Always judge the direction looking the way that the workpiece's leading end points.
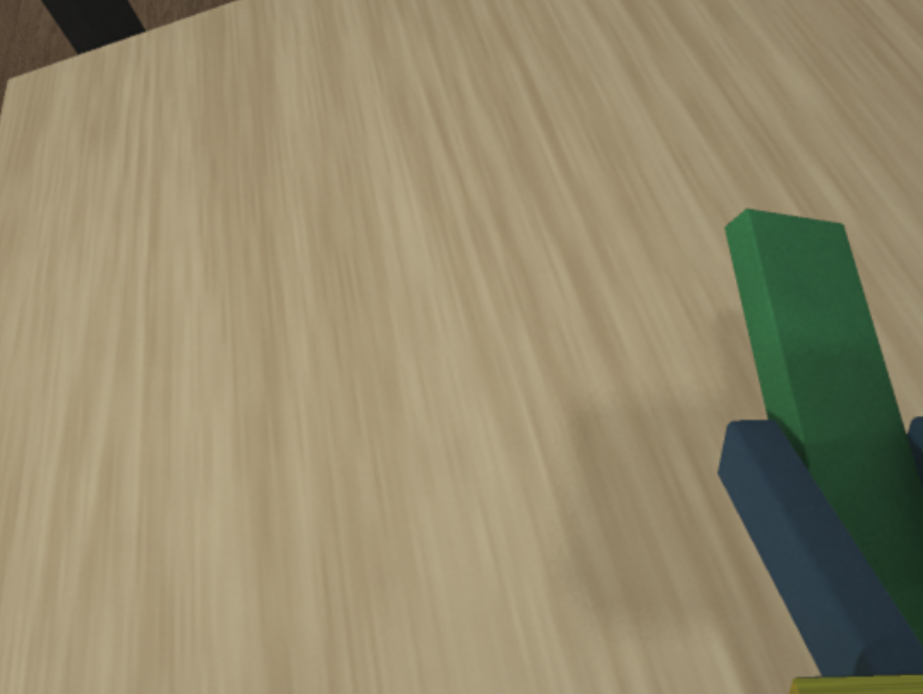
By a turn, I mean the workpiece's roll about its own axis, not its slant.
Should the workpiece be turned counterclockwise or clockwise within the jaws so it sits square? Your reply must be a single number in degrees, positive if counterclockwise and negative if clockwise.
16

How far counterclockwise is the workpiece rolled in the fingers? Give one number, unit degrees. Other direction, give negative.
-16
